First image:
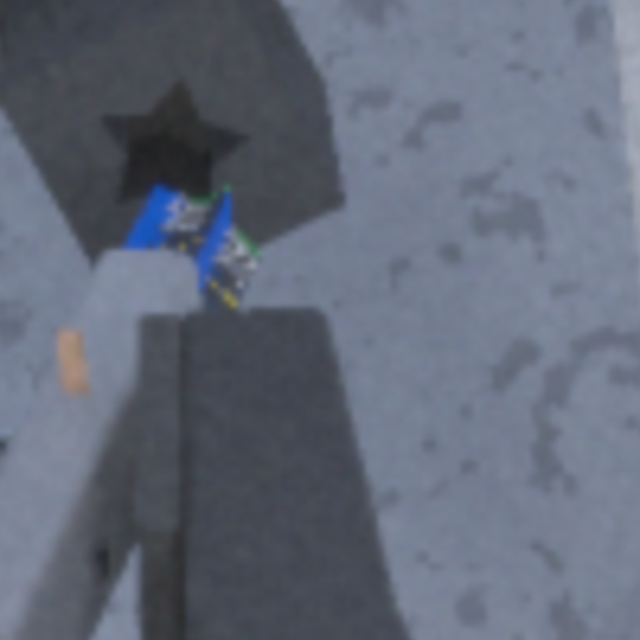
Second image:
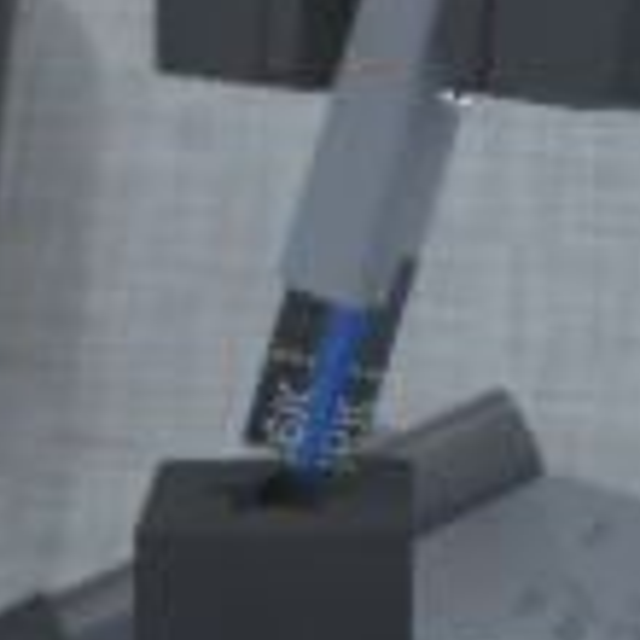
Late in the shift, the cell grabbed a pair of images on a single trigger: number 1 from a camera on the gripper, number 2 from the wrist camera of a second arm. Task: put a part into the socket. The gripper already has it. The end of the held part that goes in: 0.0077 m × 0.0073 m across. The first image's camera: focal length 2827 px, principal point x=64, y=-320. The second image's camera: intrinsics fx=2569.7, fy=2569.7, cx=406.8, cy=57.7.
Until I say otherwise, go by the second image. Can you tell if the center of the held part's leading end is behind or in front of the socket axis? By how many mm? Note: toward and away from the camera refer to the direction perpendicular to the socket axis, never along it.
5 mm behind

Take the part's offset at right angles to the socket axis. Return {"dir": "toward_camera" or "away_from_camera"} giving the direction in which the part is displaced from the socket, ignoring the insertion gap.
{"dir": "away_from_camera"}

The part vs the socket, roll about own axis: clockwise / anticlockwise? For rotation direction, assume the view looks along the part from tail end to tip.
clockwise

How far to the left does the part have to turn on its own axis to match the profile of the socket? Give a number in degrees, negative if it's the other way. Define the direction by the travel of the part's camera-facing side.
-23

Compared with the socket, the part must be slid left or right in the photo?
Left

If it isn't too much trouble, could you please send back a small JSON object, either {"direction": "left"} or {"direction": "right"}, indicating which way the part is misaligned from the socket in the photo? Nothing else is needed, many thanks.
{"direction": "right"}

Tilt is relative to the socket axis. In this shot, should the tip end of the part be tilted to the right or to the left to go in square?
It should be tilted to the right.

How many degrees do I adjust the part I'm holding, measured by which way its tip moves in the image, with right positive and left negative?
17°
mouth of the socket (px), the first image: x=170, y=151
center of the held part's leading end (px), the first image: x=199, y=232
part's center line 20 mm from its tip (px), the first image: x=112, y=410
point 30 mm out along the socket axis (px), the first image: x=172, y=356
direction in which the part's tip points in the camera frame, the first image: [0.29, -0.32, 0.90]
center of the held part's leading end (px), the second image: x=295, y=451
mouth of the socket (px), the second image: x=279, y=493
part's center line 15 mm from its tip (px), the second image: x=362, y=224
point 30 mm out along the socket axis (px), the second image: x=271, y=2
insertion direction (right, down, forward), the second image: [0.01, 0.99, 0.11]
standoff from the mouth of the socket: 1 mm
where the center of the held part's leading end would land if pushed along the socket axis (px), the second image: x=295, y=470
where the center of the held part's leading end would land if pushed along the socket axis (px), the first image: x=199, y=225
